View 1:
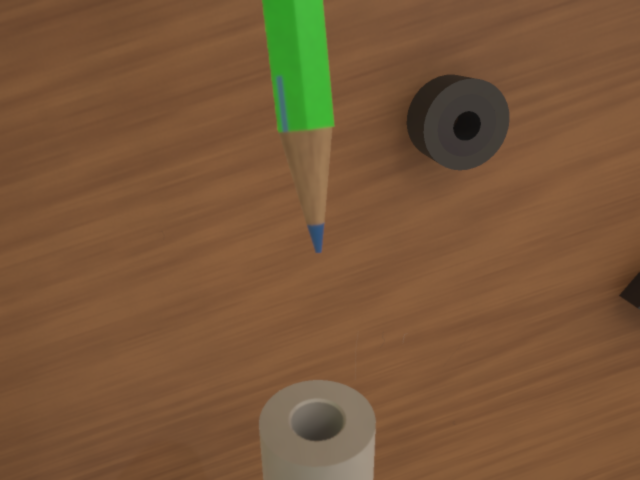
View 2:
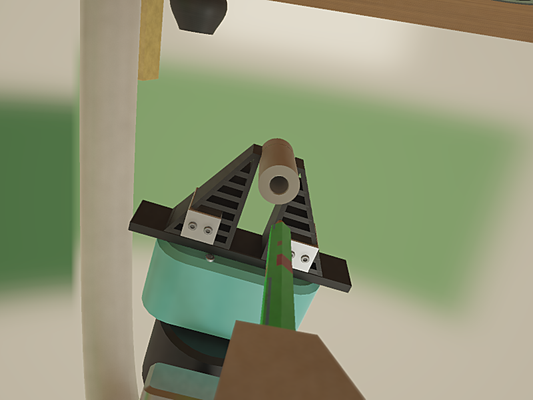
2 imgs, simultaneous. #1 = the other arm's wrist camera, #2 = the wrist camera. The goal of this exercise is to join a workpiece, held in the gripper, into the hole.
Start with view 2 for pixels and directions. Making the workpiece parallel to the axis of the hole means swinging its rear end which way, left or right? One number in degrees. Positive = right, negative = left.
+1

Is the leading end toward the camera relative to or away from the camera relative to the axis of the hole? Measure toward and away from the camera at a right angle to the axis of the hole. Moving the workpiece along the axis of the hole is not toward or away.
away

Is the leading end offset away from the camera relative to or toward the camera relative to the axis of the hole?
away

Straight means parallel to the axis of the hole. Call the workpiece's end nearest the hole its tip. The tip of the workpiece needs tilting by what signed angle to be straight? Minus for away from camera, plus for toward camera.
+10°

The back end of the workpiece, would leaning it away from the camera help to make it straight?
Yes
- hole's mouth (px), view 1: (317, 418)
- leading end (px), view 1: (318, 252)
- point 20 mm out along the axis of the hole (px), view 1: (315, 304)
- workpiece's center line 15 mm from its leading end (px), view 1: (305, 126)
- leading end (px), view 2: (280, 220)
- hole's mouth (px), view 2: (279, 185)
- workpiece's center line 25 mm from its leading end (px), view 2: (279, 241)
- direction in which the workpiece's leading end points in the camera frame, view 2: [0.04, -0.22, 0.98]
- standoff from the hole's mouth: 29.0 mm
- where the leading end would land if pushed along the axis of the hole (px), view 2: (278, 191)
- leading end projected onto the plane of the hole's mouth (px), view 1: (321, 432)
